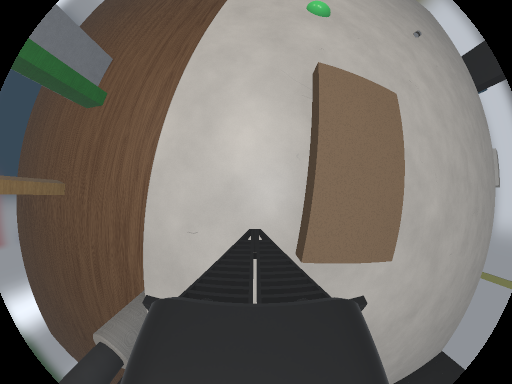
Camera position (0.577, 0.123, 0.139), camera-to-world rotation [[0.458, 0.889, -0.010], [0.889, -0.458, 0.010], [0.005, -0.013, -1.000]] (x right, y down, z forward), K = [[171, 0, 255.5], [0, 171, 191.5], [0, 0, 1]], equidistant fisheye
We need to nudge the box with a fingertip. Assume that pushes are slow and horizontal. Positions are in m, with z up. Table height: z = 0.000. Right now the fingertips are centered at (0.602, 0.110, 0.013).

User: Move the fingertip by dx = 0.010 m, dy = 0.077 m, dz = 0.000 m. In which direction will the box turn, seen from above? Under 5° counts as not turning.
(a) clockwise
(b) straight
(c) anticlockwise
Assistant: c

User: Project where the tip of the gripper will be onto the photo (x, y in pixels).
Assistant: (345, 196)

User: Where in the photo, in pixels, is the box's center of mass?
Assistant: (362, 160)

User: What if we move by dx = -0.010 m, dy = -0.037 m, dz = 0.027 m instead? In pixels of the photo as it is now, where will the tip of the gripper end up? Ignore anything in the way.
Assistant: (194, 251)

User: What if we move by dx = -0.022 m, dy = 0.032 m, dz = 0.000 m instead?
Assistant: (279, 186)
